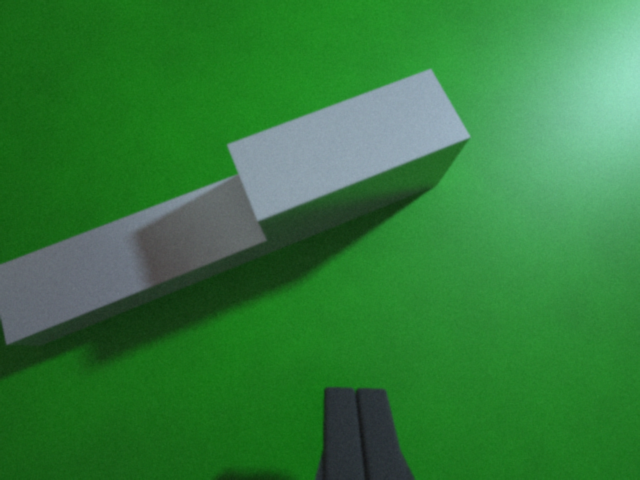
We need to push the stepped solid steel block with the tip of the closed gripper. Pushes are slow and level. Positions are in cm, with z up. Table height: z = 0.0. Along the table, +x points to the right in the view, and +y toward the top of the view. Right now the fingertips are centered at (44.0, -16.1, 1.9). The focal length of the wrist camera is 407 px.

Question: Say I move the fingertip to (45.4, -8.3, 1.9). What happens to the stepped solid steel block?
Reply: It slides, and turns counterclockwise by about 10° (seen from above).

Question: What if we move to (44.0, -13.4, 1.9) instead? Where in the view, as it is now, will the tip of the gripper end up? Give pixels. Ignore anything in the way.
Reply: (352, 303)
